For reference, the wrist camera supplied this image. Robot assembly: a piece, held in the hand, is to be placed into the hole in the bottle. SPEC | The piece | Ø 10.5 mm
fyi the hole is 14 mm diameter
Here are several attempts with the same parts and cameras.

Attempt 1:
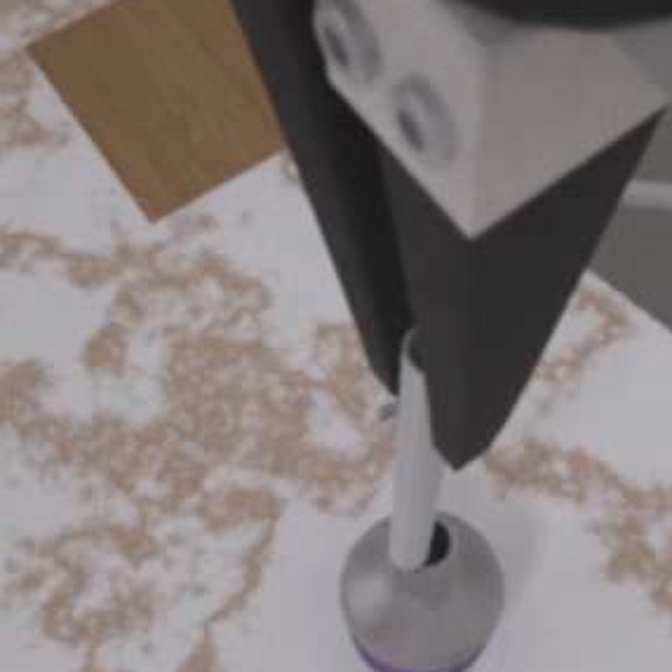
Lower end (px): (408, 551)
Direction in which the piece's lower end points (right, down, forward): [-0.06, 0.30, 0.95]

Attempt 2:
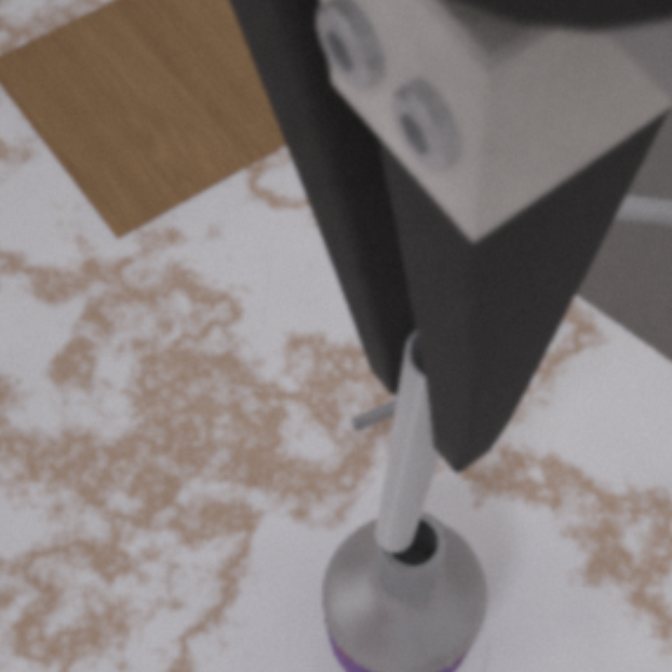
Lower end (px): (394, 533)
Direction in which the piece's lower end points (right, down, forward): [-0.10, 0.25, 0.96]

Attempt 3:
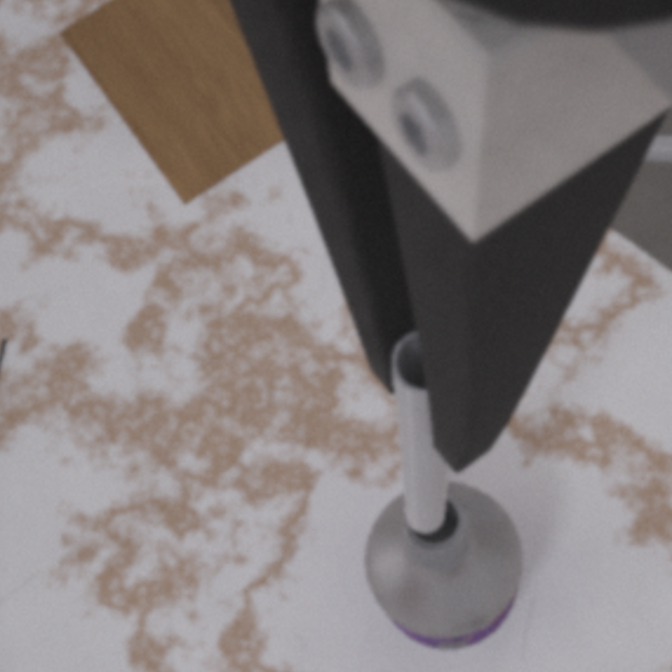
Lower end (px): (425, 514)
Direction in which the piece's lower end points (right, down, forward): [-0.01, 0.19, 0.98]

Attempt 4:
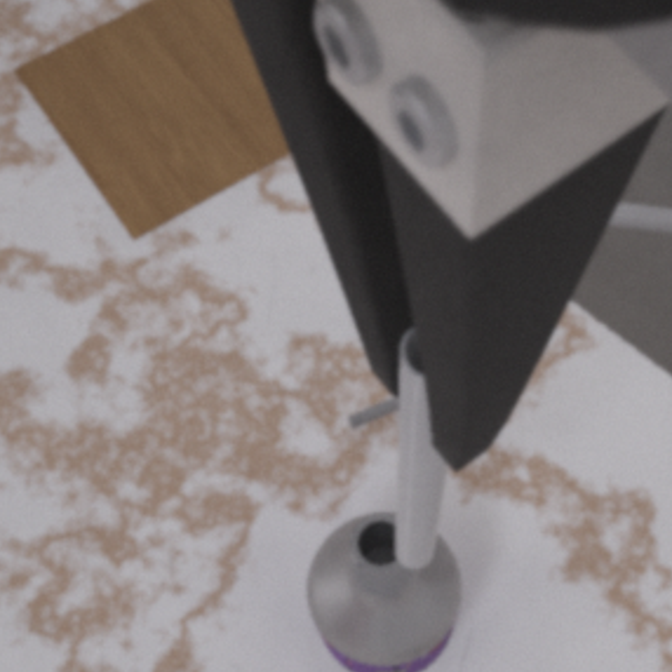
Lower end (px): (414, 550)
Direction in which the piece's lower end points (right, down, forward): [-0.04, 0.30, 0.95]

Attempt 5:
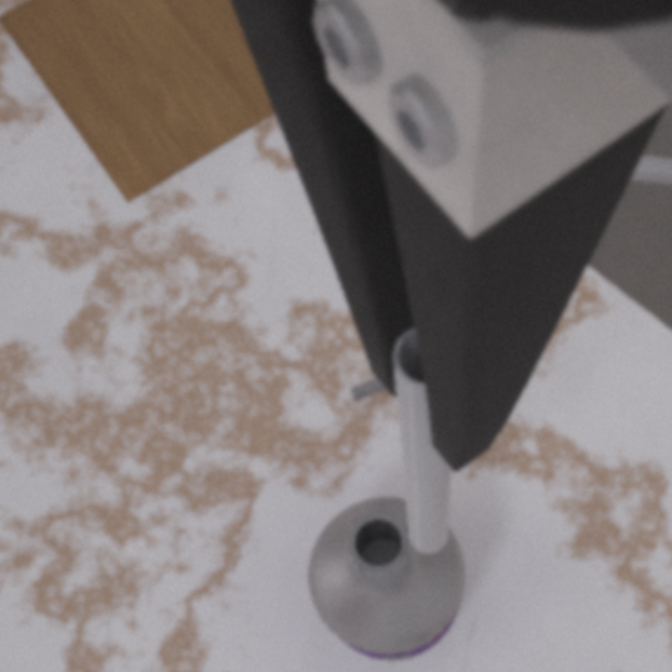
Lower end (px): (428, 535)
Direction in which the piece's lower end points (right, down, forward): [0.00, 0.25, 0.97]
